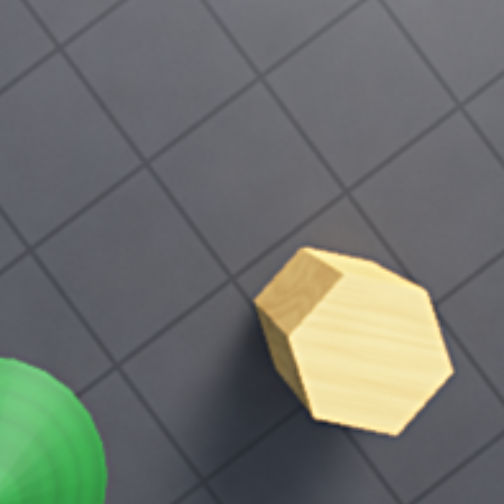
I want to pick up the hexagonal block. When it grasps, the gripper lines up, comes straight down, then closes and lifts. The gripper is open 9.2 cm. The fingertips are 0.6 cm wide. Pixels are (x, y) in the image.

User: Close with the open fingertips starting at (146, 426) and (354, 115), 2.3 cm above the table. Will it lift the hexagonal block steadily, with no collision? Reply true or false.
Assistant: false
